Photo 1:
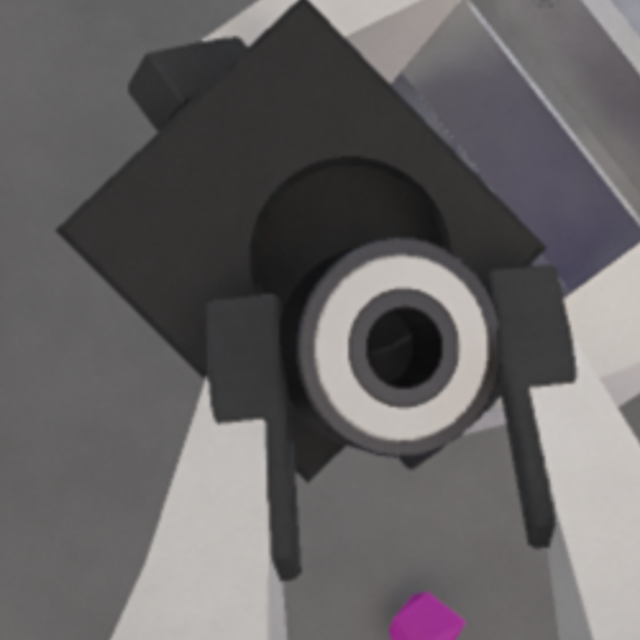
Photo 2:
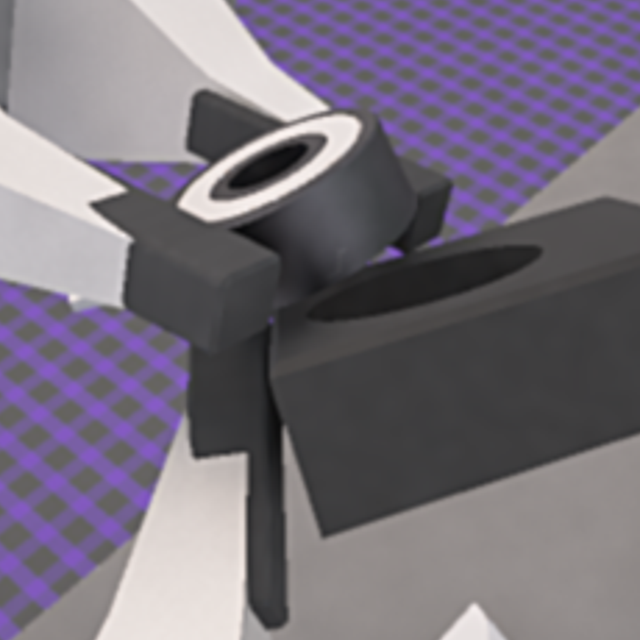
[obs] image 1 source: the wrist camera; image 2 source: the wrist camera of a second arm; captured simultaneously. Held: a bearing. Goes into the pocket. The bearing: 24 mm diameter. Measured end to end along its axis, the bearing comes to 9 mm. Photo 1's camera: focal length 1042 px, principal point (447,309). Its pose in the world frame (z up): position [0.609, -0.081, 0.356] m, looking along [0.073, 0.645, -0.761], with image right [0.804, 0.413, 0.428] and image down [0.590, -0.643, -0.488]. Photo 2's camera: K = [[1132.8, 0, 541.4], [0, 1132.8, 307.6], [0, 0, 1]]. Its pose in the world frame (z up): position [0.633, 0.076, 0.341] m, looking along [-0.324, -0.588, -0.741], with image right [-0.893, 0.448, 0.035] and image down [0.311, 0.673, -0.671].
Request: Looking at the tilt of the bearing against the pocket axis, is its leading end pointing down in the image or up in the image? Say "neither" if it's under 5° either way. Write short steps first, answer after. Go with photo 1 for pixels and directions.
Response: Leading end at (376,347)
10 mm back along its center line: (406,347)
If it were straight, that would be at (377,351)
The difference has a component of 3.3 px up in the image
At about 9.22 px/mm, that's 3.3 / 9.22 = 0.4 mm
Its tail end leans asin(0.4 / 10) = 2° that way, so its leading end points down in the image
=> neither
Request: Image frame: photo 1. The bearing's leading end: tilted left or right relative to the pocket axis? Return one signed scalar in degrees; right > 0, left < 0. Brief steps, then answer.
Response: Leading end at (376,347)
10 mm back along its center line: (406,347)
If it were straight, that would be at (377,351)
The difference has a component of 29.3 px right
At about 9.24 px/mm, that's 29.3 / 9.24 = 3.2 mm
Its tail end leans asin(3.2 / 10) = 19° that way, so its leading end points left
=> -19
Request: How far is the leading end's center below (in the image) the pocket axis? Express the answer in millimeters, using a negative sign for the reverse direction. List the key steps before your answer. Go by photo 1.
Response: Leading end at (376,347), pocket at (351,257)
Gap along the axis ≈ 6.1 mm
Pushed straight in, it lands at (375,344)
Its miss has a component of 87.5 px down in the image
Scale that way ≈ 8.11 px/mm
Offset = 87.5 / 8.11 = 10.8 mm
=> +10.8
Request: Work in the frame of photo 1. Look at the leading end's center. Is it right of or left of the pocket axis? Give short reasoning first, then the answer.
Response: Leading end at (376,347), pocket at (351,257)
Gap along the axis ≈ 6.1 mm
Pushed straight in, it lands at (375,344)
Its miss has a component of 24.5 px right
Scale that way ≈ 8.14 px/mm
Offset = 24.5 / 8.14 = 3.0 mm
=> right
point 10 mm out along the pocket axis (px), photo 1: (350,253)
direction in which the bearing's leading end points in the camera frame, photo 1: [-0.39, 0.03, 0.92]
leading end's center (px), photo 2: (312,244)
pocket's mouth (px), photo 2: (425,280)
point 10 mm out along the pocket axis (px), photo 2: (398,185)
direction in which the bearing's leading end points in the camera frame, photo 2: [0.36, 0.80, 0.48]
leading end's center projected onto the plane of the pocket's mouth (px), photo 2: (329,300)
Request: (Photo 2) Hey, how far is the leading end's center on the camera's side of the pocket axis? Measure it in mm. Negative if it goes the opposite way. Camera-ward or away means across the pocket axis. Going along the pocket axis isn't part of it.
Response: -5.0
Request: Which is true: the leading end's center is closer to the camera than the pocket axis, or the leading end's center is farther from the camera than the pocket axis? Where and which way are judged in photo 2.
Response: farther
